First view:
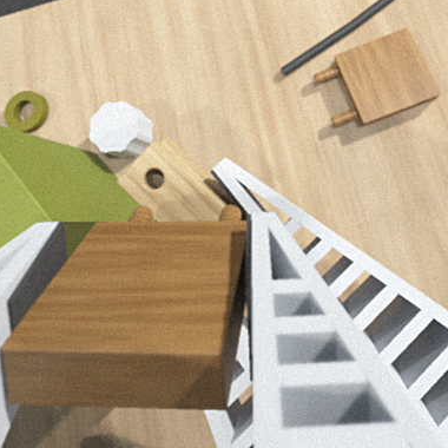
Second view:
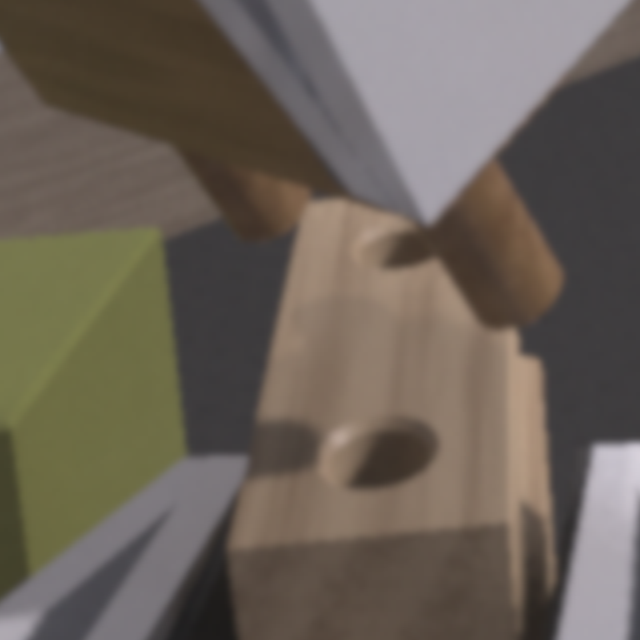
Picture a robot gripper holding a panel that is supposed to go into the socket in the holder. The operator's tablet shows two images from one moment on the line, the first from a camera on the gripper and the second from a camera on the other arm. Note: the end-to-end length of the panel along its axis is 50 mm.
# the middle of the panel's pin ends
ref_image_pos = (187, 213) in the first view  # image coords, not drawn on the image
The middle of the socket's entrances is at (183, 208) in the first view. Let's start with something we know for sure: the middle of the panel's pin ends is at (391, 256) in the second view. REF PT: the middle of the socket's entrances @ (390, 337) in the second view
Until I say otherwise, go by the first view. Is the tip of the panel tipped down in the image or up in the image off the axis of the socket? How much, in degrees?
24° up
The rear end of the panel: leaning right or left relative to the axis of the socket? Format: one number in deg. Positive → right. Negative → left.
-6
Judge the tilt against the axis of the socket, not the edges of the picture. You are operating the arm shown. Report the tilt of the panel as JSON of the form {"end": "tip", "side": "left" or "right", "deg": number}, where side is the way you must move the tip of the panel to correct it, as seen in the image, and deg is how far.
{"end": "tip", "side": "left", "deg": 6}
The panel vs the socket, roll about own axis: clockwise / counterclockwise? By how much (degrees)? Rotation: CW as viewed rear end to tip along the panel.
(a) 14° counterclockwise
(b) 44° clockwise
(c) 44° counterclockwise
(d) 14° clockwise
c
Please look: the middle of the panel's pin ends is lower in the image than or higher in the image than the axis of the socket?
lower
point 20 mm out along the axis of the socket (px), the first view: (171, 216)
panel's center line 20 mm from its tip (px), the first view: (165, 262)
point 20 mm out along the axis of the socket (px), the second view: (361, 18)
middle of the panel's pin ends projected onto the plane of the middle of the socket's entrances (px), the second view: (399, 352)
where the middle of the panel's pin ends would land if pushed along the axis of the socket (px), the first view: (190, 211)
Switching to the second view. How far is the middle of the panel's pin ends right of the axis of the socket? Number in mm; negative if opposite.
0.4
